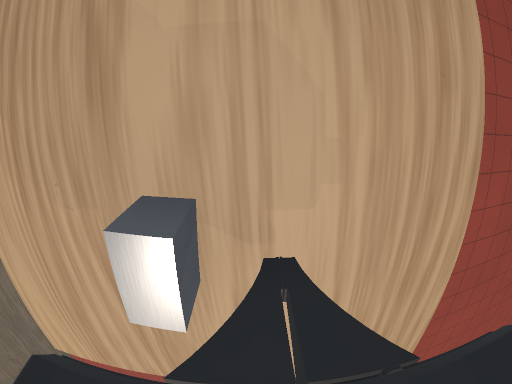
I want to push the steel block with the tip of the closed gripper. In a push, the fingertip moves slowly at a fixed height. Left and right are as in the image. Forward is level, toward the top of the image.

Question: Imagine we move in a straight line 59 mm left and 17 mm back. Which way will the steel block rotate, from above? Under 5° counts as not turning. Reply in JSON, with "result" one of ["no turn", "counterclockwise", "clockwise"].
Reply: {"result": "clockwise"}

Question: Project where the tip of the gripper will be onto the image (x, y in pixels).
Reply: [155, 287]

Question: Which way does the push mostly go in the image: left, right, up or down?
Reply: left

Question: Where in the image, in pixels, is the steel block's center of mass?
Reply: [160, 262]

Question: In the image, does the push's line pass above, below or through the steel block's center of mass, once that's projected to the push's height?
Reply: Below it
